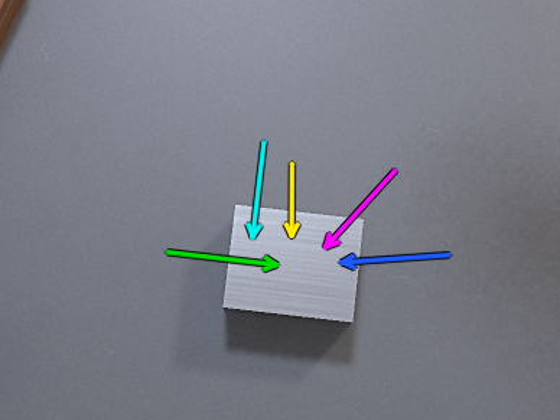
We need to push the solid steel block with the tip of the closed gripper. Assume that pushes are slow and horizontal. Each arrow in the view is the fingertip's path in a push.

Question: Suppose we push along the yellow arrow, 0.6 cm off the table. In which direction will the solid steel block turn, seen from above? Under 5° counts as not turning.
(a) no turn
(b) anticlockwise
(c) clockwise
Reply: a
